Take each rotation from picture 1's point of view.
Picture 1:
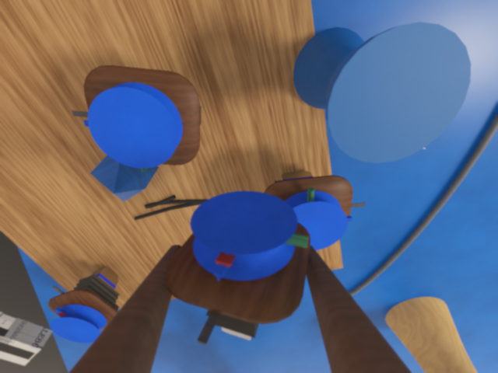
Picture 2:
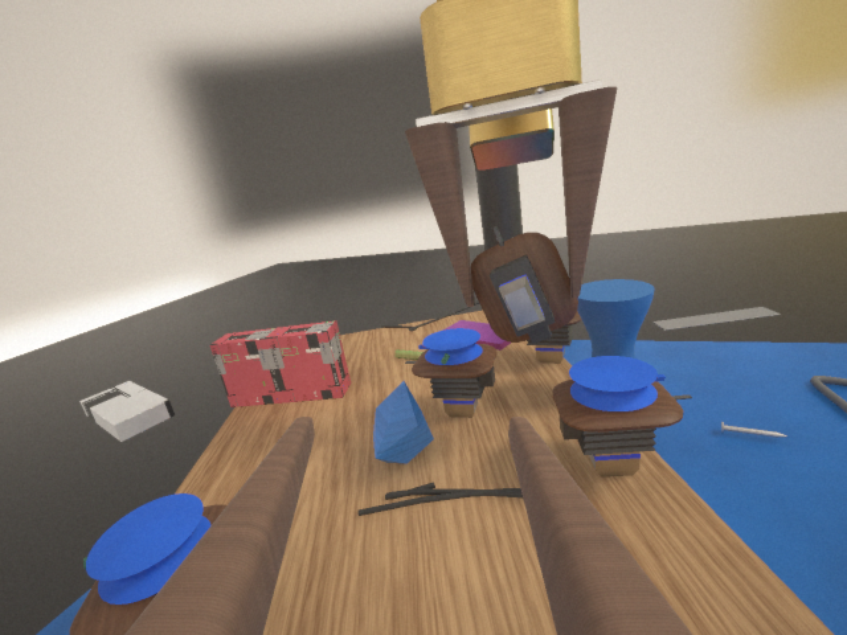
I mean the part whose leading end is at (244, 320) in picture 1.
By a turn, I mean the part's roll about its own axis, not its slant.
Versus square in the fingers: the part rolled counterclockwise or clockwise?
Clockwise
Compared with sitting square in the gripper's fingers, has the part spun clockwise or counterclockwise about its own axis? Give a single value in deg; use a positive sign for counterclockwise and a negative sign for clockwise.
-18
